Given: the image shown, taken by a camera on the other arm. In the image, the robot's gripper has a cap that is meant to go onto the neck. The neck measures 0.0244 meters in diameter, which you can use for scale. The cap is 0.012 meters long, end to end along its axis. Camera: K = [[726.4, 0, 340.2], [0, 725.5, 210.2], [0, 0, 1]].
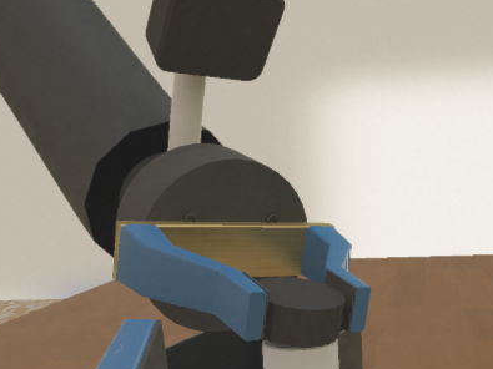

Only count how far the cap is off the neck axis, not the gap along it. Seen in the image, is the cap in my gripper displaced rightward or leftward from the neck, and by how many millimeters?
Leftward, 2.0 mm

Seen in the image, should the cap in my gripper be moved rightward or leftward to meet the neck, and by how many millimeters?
Rightward, 2.0 mm

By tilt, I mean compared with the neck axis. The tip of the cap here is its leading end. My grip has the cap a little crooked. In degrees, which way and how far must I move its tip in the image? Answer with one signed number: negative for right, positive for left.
-10°

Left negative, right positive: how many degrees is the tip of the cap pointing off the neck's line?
-10°

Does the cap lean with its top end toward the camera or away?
toward
